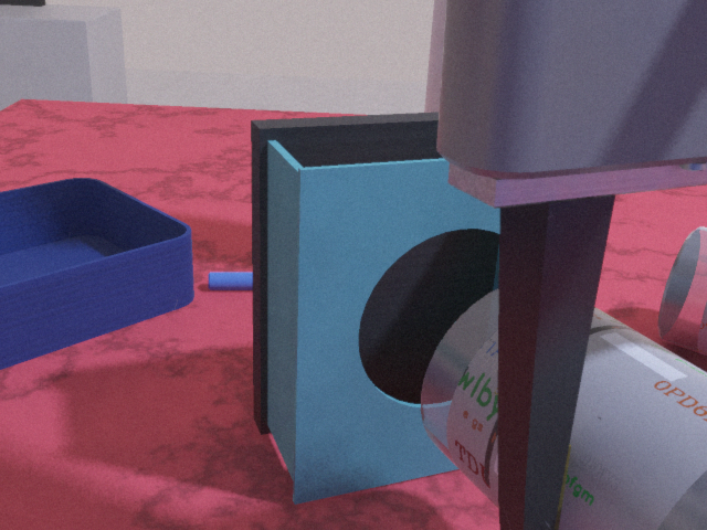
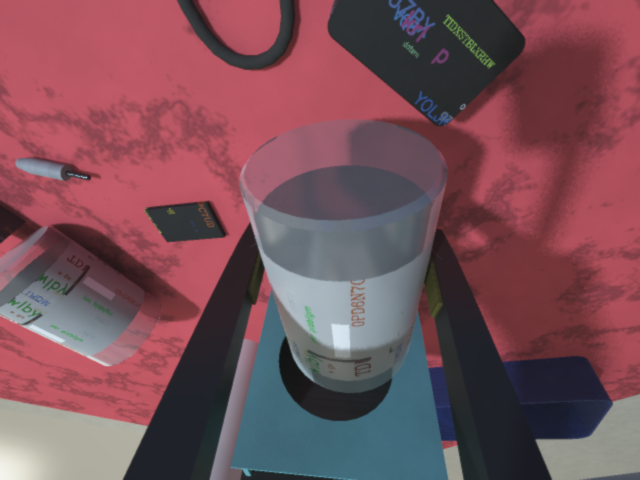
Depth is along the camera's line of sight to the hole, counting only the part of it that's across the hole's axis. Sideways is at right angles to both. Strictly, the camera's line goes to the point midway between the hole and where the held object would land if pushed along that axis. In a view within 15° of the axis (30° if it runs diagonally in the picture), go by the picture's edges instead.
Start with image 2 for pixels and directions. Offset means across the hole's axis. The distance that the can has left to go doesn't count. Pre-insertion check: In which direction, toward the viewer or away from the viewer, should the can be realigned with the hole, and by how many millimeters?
Away from the viewer, 3 mm

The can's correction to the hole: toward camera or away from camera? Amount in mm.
Away from camera, 3 mm.

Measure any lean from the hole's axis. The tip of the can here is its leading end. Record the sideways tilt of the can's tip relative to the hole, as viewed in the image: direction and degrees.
Right, 8°

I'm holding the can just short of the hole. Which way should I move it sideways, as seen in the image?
Left.

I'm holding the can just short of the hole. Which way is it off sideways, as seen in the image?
Right.
